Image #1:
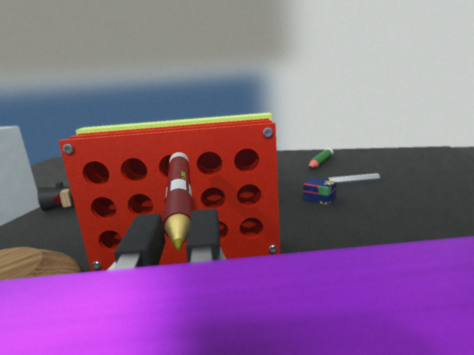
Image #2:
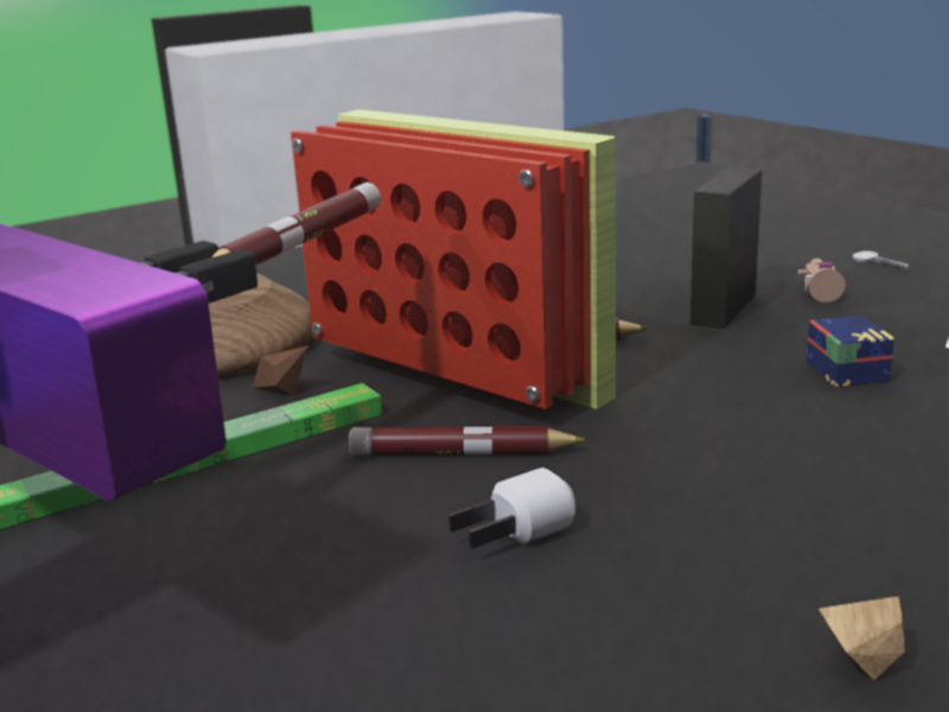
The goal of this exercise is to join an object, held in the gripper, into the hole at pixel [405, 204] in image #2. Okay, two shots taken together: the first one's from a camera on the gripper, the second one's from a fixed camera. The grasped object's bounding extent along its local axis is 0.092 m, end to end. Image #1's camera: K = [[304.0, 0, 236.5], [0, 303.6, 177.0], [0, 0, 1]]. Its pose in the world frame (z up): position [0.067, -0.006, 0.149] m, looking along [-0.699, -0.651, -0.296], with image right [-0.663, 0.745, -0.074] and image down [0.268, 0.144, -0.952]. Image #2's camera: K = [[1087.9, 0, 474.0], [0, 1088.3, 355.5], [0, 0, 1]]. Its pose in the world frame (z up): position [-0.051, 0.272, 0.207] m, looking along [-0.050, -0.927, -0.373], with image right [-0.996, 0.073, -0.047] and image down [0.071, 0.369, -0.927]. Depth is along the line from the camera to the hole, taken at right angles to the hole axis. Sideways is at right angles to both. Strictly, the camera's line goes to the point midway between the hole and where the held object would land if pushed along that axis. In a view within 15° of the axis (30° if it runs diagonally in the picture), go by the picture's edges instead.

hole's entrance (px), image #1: x=171, y=167
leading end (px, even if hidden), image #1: x=179, y=160
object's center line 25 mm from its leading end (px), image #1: x=179, y=175
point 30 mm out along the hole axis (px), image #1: x=164, y=180
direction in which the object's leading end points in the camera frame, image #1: [-0.17, -0.34, 0.92]
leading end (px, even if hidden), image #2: x=371, y=195
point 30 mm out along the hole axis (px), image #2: x=352, y=220
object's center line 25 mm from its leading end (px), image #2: x=329, y=214
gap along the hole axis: 28 mm
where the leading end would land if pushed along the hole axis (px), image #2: x=420, y=181
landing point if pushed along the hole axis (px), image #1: x=184, y=150
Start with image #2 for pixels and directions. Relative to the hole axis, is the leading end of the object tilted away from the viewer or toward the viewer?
away
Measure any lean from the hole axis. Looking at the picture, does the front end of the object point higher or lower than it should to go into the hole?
higher
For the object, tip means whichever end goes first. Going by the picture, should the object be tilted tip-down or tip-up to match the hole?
tip-down
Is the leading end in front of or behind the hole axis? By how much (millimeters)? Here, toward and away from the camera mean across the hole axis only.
13 mm in front
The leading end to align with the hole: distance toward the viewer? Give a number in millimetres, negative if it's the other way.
-13
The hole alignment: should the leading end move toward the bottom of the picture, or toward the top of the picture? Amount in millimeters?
7 mm down
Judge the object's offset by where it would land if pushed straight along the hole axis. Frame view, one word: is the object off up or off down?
up
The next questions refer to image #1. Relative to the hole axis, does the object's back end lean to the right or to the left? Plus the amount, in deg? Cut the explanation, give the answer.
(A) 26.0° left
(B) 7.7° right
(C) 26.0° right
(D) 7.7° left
B
